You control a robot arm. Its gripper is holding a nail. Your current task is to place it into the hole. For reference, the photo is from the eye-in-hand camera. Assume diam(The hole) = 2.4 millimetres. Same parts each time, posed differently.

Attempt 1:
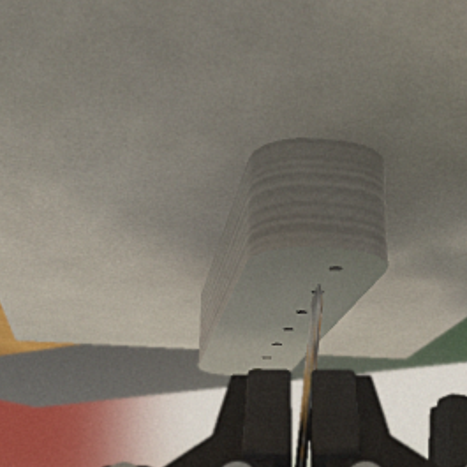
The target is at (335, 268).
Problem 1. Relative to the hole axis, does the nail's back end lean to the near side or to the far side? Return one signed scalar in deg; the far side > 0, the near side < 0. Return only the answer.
0.1
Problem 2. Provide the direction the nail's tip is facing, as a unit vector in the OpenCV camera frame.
[0.10, -0.95, 0.29]

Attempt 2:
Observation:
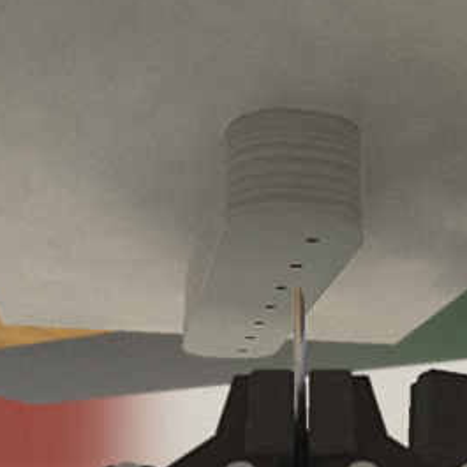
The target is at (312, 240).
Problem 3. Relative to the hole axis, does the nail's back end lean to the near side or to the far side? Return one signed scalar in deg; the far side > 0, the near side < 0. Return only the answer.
9.6
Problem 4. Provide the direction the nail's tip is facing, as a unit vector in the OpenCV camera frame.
[-0.02, -0.99, 0.13]

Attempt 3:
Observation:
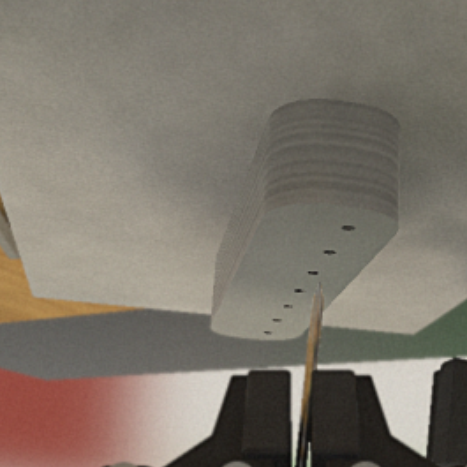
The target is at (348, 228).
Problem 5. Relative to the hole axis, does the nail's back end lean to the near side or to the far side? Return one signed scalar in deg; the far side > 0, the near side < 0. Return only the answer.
0.9
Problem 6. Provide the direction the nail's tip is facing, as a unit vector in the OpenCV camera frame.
[0.10, -0.96, 0.27]

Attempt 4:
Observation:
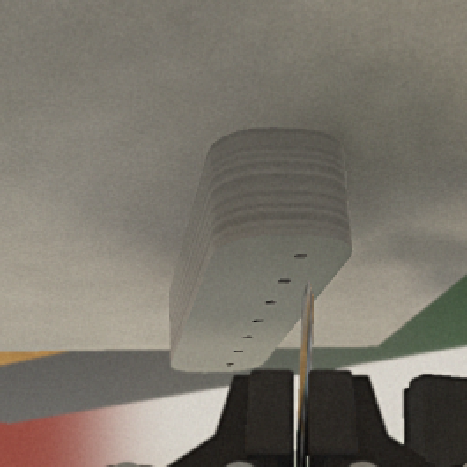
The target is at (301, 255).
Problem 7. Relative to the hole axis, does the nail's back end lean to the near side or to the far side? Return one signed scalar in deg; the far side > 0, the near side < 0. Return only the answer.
3.7
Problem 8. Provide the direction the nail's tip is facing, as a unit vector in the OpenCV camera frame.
[0.04, -0.97, 0.23]

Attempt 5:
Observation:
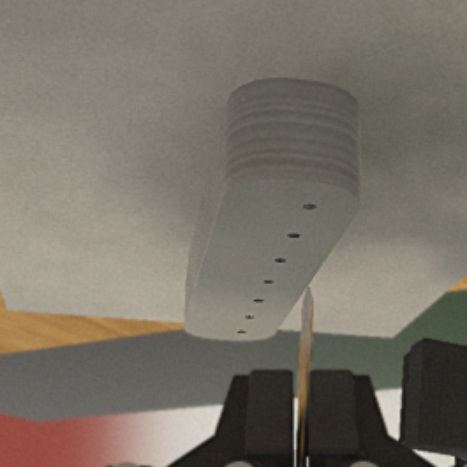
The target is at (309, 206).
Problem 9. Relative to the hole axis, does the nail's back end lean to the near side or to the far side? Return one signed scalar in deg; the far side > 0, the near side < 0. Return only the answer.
-2.2
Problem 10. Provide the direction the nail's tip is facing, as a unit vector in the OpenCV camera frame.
[0.04, -0.93, 0.36]
